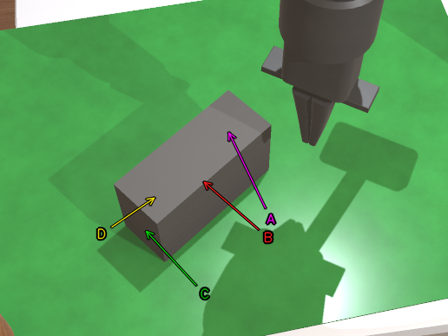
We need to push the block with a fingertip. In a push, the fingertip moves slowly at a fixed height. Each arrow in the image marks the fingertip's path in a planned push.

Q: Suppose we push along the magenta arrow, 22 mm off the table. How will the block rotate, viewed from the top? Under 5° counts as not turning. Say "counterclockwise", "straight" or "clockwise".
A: counterclockwise

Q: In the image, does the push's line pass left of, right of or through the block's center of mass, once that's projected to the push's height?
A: Right of it

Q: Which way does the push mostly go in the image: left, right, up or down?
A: up

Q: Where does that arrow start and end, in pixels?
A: From (265, 208) to (229, 132)
